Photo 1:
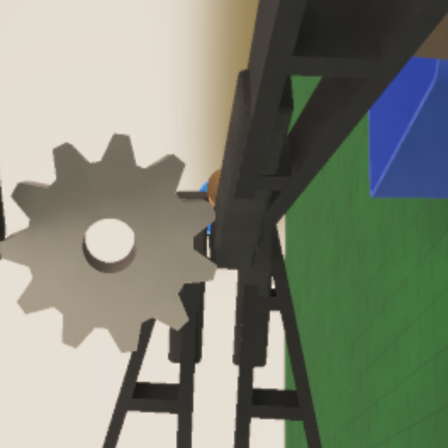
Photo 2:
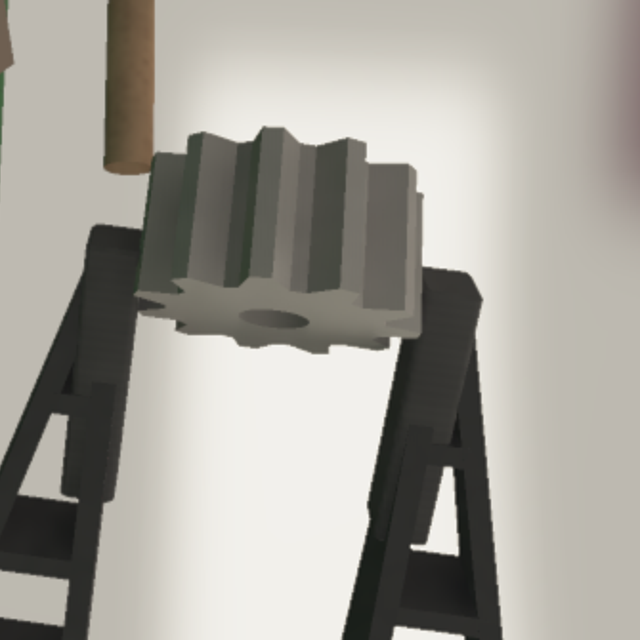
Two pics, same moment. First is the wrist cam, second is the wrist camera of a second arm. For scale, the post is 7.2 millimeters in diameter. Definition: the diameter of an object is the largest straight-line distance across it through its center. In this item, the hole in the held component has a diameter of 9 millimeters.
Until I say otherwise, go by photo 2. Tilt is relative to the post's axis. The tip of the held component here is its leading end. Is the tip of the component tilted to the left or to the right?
The tip is tilted to the right.
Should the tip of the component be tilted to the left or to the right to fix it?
The tip should be tilted to the left.
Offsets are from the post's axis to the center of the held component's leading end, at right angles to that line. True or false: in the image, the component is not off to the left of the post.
True
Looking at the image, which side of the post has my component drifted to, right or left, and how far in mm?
Right, 21 mm
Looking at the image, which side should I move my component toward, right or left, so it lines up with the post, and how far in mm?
Left, 21 mm
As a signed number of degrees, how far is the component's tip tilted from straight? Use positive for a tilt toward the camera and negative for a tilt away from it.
-6°
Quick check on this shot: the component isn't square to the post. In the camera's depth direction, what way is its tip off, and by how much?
Away from the camera, 6°
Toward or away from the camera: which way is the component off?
Toward the camera
